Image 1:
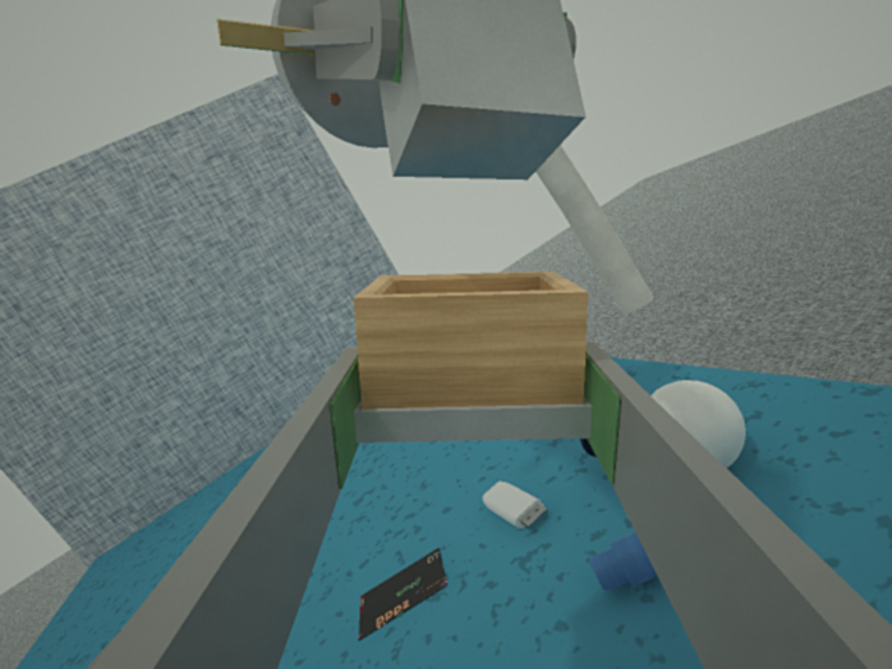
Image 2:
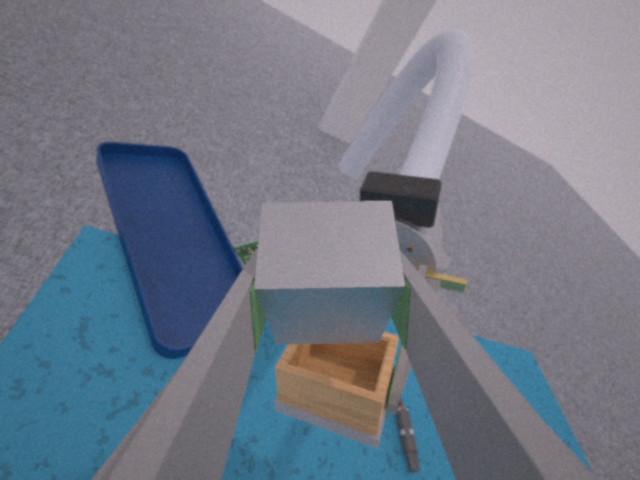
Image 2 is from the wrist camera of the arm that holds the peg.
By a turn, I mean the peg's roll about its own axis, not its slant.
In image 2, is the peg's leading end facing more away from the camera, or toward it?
away
